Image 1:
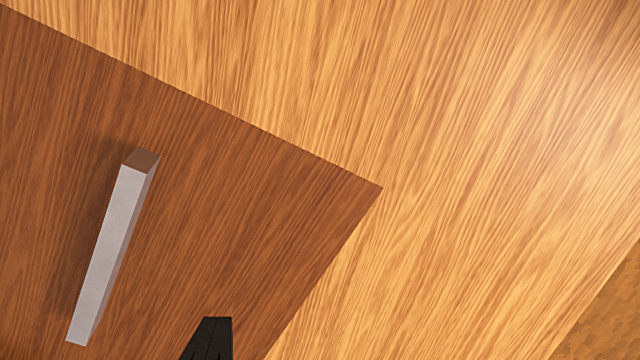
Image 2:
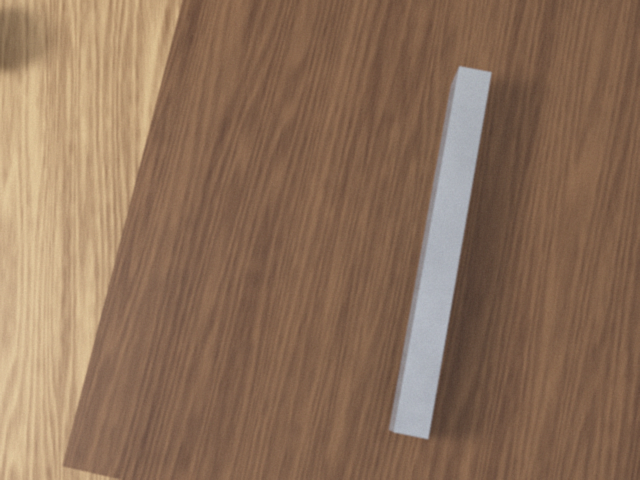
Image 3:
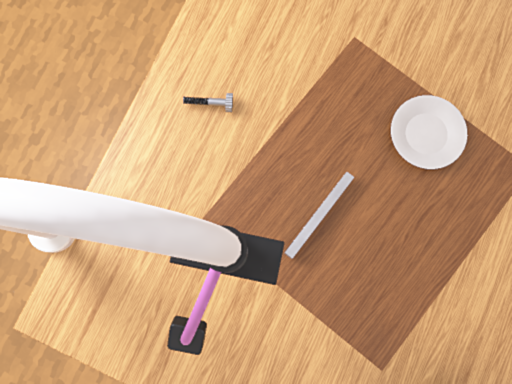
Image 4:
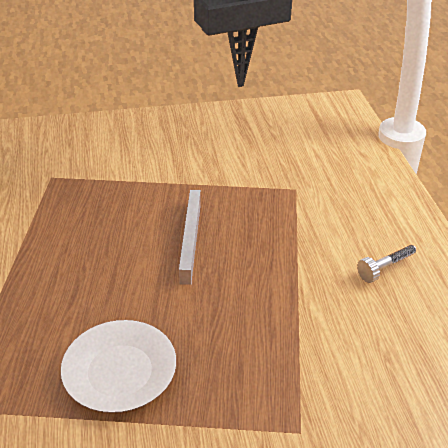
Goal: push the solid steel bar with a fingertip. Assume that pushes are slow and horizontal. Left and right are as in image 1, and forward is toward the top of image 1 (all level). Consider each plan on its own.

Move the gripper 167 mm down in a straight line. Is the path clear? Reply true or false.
true

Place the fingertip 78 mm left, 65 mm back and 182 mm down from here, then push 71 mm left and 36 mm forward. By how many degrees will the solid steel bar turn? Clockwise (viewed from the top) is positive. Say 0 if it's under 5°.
-30

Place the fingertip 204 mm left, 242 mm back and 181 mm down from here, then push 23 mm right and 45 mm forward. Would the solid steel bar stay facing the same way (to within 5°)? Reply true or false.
true
